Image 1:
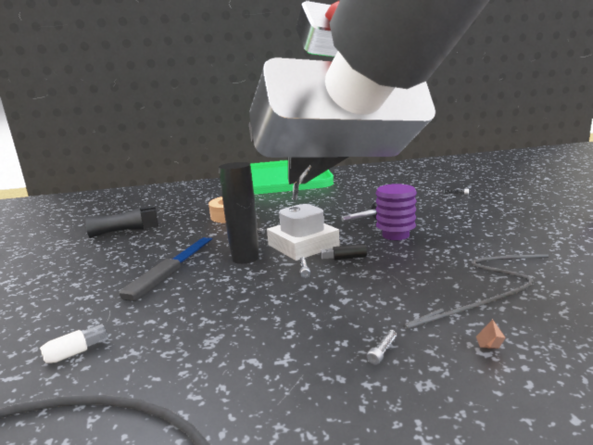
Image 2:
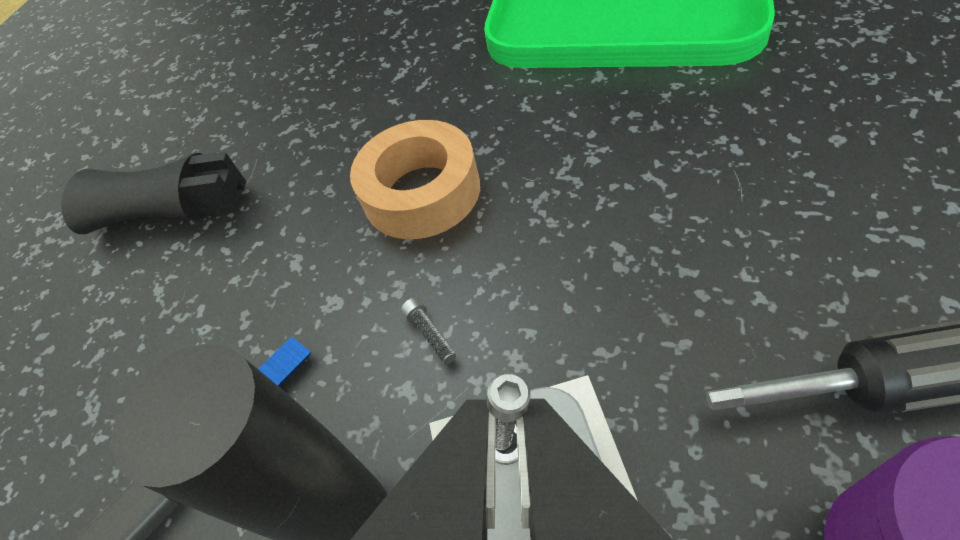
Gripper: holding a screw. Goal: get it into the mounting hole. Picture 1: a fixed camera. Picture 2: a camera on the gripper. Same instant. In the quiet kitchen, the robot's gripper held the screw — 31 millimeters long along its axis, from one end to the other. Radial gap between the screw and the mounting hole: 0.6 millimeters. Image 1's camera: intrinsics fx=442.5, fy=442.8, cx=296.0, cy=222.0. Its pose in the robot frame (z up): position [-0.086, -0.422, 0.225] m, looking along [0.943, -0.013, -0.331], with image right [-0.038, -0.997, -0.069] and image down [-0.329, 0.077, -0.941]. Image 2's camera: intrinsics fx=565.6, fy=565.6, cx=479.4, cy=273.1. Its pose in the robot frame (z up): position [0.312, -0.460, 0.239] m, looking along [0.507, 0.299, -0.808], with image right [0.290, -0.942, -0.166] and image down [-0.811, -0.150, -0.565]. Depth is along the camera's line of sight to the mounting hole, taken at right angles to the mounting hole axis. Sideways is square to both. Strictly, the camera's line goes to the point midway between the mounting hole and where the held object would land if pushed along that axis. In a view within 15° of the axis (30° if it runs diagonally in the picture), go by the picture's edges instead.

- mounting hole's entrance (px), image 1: [294, 208]
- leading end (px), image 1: [294, 199]
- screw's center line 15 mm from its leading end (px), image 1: [296, 185]
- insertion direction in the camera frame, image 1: [0.07, 0.94, 0.33]
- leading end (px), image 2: [500, 439]
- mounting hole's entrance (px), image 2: [505, 441]
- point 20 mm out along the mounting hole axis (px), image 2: [495, 415]
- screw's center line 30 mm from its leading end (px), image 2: [508, 394]
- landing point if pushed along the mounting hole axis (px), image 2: [505, 451]
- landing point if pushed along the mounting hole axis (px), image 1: [295, 209]
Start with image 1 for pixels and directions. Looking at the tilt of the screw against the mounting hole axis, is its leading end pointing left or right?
left
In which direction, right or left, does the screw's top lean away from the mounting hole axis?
right
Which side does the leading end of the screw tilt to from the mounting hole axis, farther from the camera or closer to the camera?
closer
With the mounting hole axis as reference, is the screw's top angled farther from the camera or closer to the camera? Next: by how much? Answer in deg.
farther, 3°
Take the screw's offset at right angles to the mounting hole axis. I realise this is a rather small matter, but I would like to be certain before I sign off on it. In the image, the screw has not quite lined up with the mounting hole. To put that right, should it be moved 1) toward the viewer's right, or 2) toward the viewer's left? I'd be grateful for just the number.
2
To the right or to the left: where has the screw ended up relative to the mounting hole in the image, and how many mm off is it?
To the right, 0.8 mm
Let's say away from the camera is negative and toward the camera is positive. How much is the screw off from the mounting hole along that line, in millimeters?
+2.8 mm
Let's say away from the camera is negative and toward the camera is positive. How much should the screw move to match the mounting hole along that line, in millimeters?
-2.8 mm
